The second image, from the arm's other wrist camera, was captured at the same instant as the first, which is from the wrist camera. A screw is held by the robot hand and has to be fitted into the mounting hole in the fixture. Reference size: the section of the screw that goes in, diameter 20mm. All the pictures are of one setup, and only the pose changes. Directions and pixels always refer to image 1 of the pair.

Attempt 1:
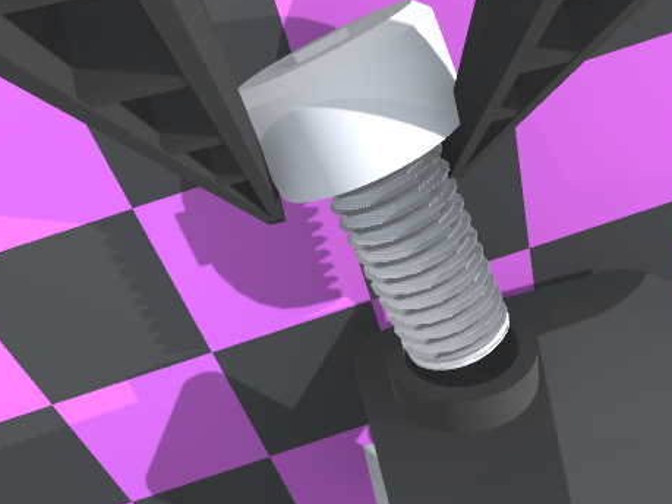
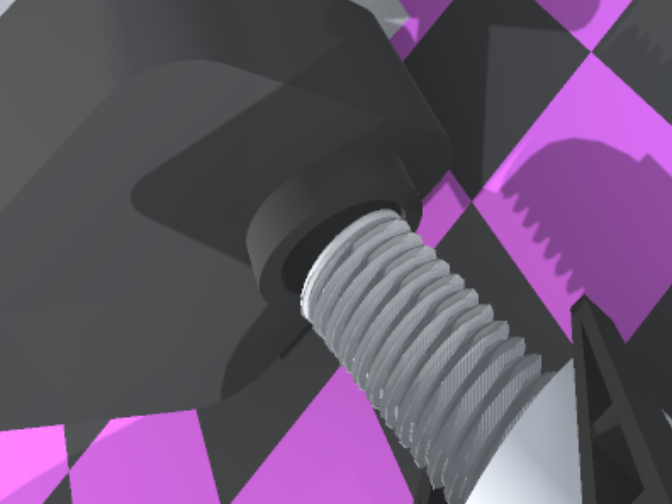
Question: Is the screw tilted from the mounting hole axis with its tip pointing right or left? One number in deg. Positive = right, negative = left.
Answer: 15
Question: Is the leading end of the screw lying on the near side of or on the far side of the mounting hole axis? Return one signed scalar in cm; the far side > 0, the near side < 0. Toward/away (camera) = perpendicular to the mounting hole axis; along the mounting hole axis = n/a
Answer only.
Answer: 0.00

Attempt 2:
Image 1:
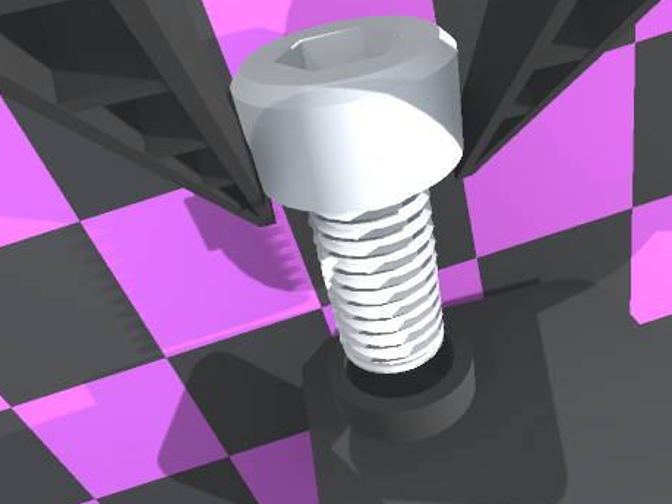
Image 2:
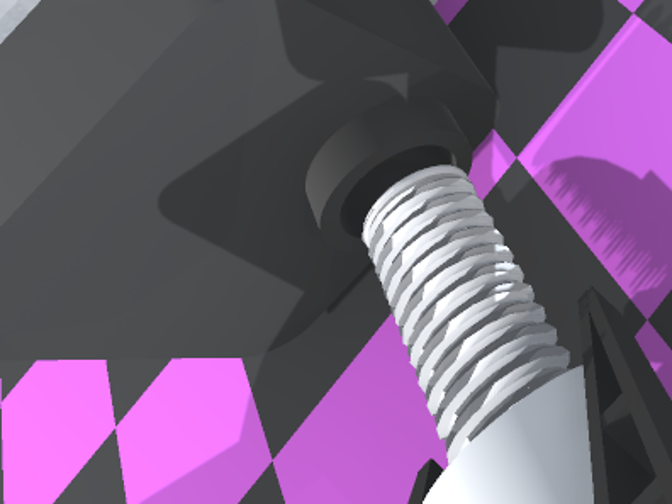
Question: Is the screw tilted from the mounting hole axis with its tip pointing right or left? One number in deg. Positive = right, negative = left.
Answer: 0
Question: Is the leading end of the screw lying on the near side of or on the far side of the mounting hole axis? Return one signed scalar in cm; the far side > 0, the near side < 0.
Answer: 0.26
